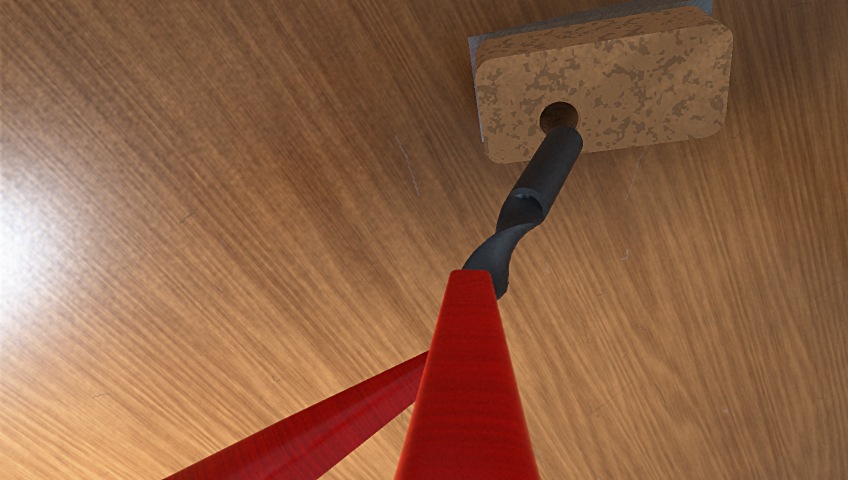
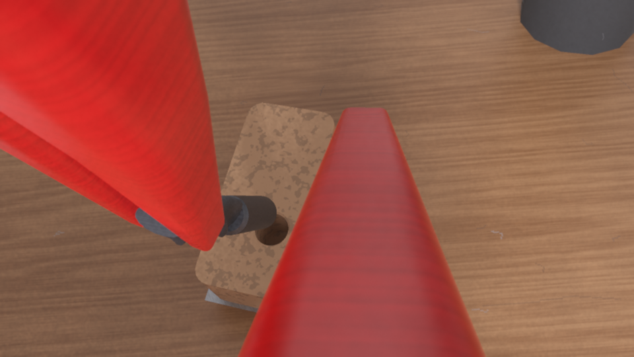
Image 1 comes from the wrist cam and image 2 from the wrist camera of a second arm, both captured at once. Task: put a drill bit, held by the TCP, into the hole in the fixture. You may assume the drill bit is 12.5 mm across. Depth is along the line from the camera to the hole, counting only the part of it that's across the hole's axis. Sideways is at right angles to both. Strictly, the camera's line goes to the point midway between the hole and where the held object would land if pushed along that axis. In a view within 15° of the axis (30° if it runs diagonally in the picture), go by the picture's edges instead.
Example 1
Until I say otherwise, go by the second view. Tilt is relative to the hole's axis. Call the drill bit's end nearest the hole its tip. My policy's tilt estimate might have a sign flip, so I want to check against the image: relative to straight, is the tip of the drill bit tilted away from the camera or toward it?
The tip is tilted away from the camera.
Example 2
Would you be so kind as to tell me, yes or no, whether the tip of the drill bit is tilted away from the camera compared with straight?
Yes
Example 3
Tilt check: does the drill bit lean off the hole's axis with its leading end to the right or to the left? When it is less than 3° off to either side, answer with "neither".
right
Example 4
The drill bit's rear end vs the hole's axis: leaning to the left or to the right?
left
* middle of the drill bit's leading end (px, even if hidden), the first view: (565, 140)
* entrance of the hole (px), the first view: (559, 120)
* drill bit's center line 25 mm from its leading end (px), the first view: (542, 179)
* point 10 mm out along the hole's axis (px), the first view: (562, 131)
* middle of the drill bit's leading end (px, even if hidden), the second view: (261, 212)
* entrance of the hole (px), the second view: (271, 228)
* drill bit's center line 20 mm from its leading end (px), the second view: (246, 213)
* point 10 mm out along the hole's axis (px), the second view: (266, 219)
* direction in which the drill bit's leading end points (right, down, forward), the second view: [0.16, 0.03, 0.99]
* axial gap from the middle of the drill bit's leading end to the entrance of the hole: 18.2 mm
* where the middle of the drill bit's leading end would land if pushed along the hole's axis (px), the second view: (270, 228)
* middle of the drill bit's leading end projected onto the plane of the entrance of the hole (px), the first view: (558, 120)
